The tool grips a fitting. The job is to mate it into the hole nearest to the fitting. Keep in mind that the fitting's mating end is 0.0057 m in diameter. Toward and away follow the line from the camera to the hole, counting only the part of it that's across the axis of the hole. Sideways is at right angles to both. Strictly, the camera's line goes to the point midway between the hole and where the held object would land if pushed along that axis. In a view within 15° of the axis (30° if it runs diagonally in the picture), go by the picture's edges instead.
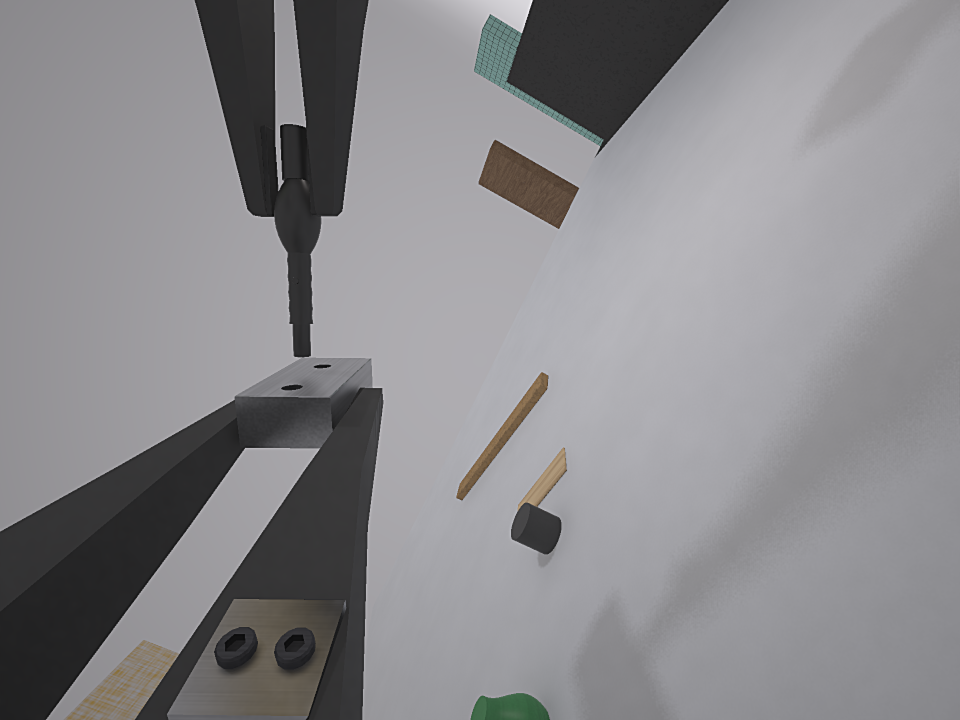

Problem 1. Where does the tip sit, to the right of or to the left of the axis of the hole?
left

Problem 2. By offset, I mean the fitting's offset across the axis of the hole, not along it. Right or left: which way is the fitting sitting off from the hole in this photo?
left

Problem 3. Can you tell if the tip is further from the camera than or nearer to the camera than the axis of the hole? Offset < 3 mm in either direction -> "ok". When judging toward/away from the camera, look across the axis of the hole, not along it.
nearer

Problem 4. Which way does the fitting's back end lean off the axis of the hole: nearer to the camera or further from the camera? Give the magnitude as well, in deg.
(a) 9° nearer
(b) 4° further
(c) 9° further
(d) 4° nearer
b

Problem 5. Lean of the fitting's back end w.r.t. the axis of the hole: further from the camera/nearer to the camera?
further

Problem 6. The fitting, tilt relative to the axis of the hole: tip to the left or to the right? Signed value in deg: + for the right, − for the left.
-3

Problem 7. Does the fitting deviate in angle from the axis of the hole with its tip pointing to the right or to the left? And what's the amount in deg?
3° left
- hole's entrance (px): (322, 366)
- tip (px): (302, 356)
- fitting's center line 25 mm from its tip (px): (300, 283)
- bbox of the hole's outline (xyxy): [313, 364, 331, 368]
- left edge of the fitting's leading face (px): (293, 356)
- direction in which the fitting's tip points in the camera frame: [-0.03, 0.99, 0.15]
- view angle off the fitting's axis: 82°
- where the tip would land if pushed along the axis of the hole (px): (303, 370)
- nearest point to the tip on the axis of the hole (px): (321, 352)
